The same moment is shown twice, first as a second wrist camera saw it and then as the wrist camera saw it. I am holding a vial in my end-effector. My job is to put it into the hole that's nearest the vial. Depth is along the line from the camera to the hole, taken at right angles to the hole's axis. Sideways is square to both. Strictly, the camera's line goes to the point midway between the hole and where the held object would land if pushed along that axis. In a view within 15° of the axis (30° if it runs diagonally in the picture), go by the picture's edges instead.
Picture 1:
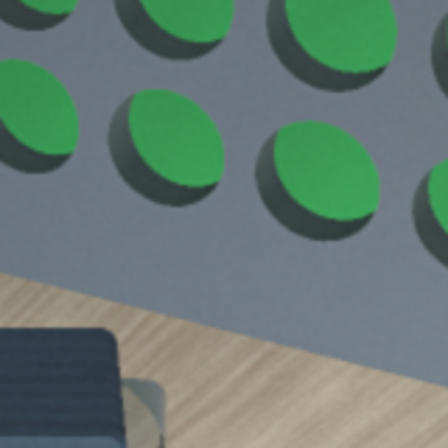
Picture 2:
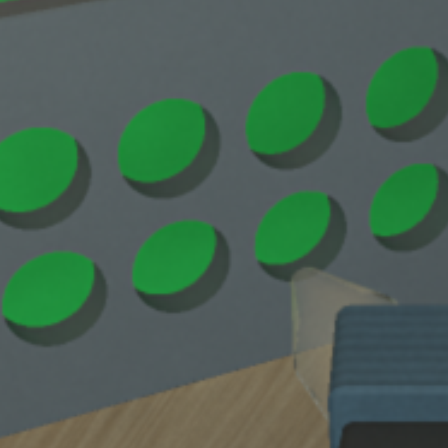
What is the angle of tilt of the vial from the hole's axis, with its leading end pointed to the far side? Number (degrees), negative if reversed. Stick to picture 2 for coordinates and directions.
-7
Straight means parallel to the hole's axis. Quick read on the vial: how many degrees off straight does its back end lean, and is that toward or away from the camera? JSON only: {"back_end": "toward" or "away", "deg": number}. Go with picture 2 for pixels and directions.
{"back_end": "away", "deg": 7}
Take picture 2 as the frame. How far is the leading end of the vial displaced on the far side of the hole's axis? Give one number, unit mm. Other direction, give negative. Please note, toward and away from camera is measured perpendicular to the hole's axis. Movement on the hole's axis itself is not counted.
-2.2
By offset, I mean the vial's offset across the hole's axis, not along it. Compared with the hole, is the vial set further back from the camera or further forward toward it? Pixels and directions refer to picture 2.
Further forward
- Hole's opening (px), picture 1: (316, 182)
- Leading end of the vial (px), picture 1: (150, 396)
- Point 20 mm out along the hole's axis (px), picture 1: (246, 263)
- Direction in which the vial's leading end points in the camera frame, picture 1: [0.46, -0.35, 0.81]
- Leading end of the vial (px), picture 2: (304, 279)
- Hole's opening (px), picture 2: (169, 149)
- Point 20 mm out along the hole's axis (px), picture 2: (227, 213)
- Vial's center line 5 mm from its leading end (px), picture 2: (323, 305)
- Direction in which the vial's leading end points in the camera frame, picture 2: [-0.46, -0.60, 0.65]
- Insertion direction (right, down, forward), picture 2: [-0.47, -0.48, 0.74]
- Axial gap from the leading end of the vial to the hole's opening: 42.9 mm
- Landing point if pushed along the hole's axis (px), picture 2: (168, 130)
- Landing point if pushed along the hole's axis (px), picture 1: (313, 203)
